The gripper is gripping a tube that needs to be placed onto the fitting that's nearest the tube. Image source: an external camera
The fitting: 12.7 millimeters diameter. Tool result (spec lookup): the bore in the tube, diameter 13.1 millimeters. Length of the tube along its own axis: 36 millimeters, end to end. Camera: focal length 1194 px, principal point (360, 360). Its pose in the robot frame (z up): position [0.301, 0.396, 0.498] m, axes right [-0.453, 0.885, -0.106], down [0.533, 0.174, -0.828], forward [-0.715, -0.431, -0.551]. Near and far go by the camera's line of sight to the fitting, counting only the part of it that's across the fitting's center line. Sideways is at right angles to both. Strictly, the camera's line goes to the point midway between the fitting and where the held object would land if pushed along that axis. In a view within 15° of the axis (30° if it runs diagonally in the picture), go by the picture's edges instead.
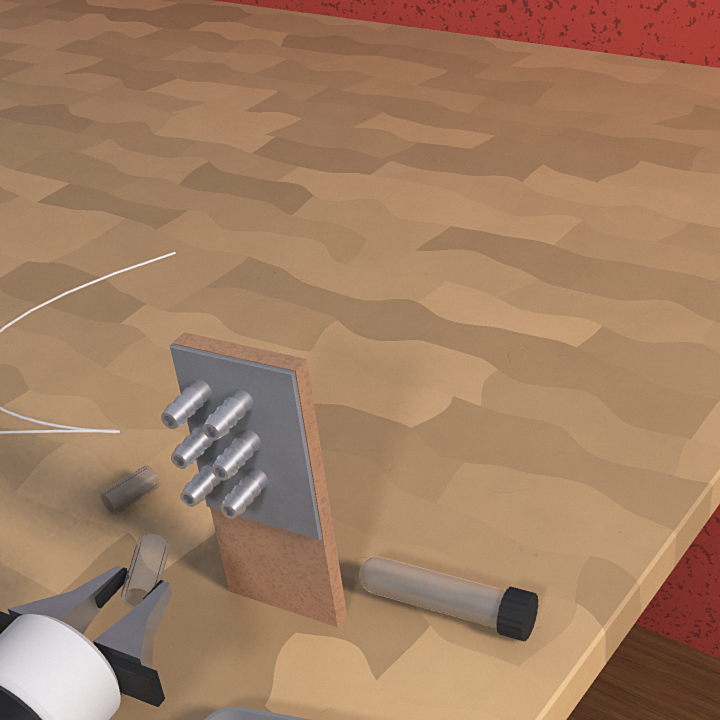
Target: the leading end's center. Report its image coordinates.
(153, 545)
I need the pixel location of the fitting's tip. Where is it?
(188, 499)
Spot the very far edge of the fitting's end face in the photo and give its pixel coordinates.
(184, 503)
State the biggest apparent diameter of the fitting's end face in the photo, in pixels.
19
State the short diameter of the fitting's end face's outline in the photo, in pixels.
11
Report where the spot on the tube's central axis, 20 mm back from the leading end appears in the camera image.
(144, 574)
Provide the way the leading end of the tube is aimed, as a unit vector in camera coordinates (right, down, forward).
[0.06, -0.58, 0.82]
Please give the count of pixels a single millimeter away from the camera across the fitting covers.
1.1
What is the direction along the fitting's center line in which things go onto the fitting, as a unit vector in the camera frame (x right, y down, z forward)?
[0.47, -0.53, 0.70]
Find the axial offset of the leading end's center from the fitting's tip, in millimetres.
32.2
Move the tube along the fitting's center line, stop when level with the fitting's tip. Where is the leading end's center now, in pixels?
(189, 506)
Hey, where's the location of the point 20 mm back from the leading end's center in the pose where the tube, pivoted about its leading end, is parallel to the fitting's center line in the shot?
(129, 571)
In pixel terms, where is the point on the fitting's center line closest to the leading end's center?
(151, 538)
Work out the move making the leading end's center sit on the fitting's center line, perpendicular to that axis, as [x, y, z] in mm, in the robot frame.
[0.0, 0.1, 5.1]
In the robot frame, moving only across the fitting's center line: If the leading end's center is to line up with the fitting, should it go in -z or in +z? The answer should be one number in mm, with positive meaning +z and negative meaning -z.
5.1
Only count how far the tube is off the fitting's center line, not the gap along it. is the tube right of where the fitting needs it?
yes
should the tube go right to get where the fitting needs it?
no
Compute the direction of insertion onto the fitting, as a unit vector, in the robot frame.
[-1.00, 0.02, 0.00]
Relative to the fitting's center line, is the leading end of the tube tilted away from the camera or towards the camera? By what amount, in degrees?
16° away
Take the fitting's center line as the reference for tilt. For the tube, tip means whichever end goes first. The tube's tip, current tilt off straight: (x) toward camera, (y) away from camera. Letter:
y
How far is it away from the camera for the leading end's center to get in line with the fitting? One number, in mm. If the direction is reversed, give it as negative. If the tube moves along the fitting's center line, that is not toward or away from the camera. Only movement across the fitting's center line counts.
-3.9
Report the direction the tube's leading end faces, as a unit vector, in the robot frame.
[-0.92, -0.40, 0.02]
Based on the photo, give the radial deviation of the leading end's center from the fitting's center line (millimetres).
5.1
